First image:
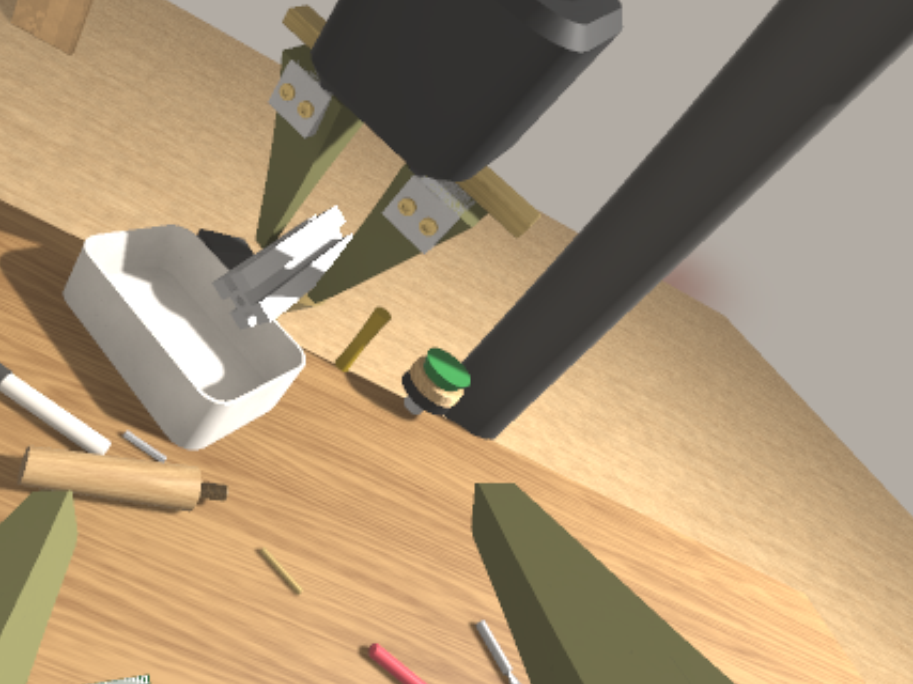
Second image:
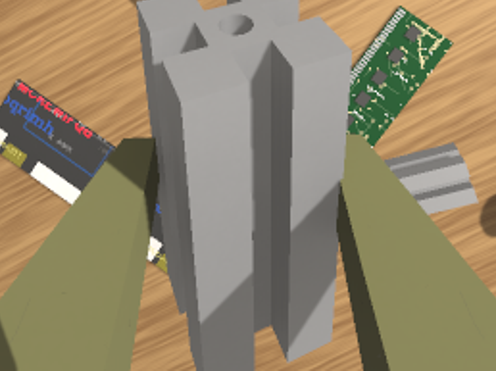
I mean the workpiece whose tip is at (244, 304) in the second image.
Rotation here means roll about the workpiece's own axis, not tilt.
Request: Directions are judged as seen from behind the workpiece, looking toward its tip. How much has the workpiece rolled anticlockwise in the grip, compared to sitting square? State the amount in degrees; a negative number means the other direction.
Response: 22.0
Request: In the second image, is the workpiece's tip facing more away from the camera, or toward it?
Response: away
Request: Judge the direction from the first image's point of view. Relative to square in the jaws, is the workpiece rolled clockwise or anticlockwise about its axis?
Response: clockwise
